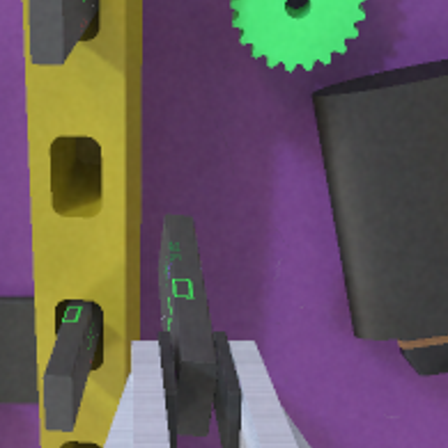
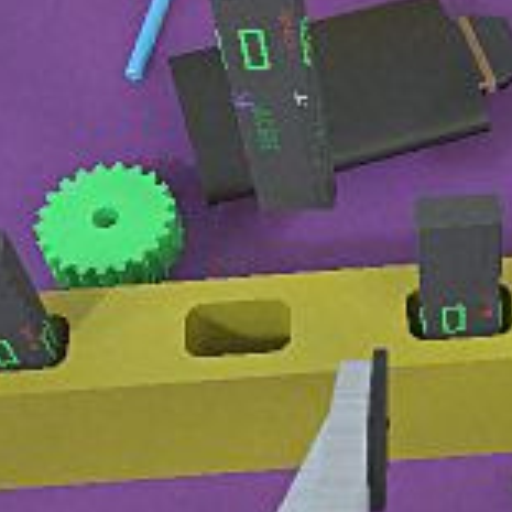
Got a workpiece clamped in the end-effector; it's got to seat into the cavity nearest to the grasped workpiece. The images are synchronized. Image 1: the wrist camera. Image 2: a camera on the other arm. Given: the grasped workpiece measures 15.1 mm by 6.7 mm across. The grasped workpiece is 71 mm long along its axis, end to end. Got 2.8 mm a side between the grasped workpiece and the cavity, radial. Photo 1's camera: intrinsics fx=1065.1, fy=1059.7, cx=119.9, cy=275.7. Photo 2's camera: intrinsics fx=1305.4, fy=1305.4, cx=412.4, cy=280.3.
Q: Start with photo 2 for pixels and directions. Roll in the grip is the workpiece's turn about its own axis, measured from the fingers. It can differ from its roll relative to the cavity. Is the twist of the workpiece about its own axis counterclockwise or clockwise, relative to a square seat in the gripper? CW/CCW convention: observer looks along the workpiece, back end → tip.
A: Clockwise
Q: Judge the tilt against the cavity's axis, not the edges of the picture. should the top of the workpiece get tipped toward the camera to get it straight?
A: yes
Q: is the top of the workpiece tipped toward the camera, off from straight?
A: no
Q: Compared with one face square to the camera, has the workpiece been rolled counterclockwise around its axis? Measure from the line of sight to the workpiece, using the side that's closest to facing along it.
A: No
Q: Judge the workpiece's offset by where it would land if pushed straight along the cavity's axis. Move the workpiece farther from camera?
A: No
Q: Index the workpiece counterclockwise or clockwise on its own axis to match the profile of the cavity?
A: Counterclockwise
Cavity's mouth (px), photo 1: [76, 177]
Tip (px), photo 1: [175, 244]
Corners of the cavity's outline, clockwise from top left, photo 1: [49, 135], [101, 136], [102, 218], [51, 216]
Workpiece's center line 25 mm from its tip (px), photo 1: [180, 289]
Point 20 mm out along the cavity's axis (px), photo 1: [62, 208]
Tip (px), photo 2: [298, 198]
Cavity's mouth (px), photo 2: [237, 327]
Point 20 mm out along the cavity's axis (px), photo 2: [221, 269]
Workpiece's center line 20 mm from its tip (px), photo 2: [283, 125]
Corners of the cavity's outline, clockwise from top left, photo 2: [185, 304], [290, 297], [291, 350], [183, 358]
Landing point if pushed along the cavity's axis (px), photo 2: [302, 221]
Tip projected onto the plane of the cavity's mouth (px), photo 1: [177, 231]
